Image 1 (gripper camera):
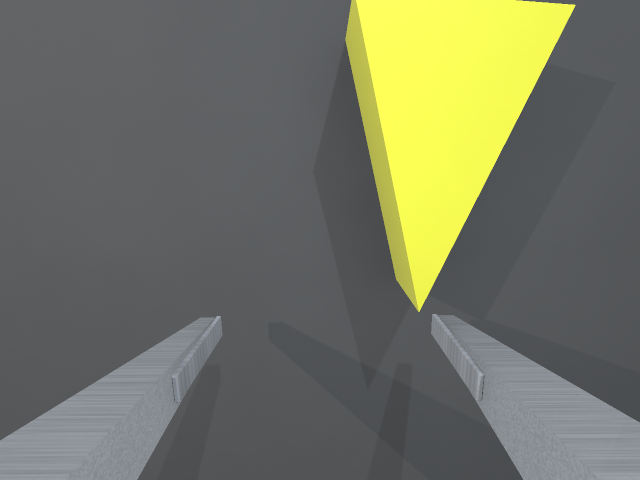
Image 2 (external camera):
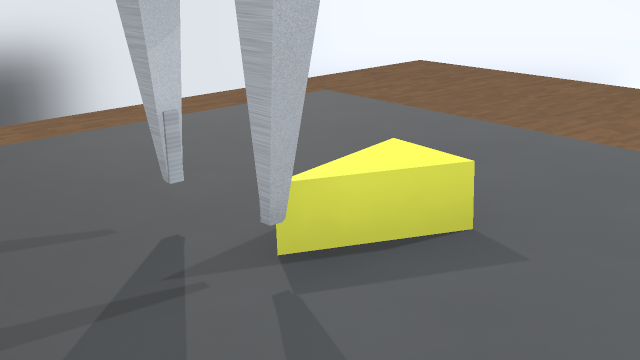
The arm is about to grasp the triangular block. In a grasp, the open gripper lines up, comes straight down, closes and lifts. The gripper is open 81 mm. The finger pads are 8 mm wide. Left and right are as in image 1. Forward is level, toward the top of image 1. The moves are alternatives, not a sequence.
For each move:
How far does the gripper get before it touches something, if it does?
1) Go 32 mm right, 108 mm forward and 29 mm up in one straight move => All the way
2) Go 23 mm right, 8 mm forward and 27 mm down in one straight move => About 31 mm
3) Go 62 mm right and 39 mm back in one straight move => All the way
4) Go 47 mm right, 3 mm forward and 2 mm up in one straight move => All the way
